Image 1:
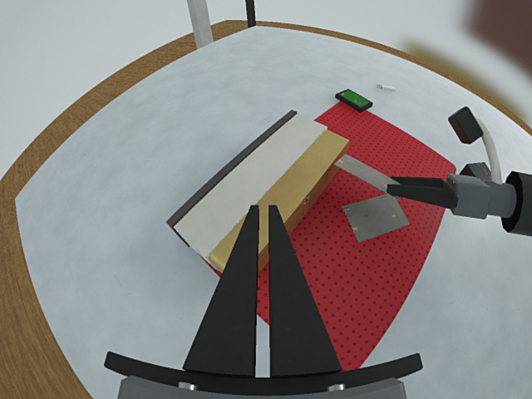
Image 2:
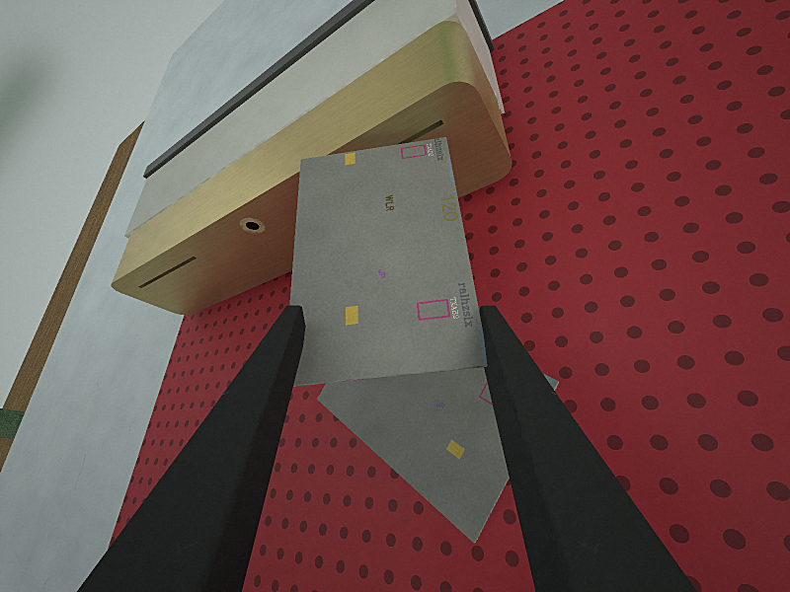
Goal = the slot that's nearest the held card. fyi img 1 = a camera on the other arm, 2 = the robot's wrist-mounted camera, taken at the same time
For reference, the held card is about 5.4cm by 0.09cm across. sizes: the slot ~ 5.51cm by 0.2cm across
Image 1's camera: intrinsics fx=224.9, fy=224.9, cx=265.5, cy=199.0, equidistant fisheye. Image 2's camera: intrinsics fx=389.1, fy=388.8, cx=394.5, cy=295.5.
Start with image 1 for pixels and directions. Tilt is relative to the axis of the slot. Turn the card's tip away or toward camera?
away
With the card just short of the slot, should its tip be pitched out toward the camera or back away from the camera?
Back away from the camera
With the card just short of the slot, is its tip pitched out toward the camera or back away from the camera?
Out toward the camera
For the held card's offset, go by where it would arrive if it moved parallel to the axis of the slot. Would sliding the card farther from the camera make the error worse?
No
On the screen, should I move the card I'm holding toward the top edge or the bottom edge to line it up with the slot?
bottom
